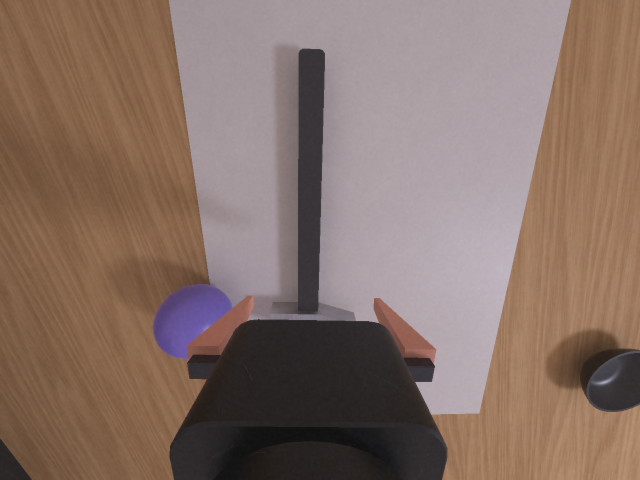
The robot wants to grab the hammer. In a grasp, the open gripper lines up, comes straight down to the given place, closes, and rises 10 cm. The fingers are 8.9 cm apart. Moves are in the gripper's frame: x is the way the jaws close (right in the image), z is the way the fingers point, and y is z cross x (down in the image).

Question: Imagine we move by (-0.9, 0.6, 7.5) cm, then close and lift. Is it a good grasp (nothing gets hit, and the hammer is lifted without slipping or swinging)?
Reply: No

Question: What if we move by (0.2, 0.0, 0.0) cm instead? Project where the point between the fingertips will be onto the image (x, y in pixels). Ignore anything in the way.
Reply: (316, 301)

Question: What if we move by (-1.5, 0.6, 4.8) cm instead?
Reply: (299, 280)
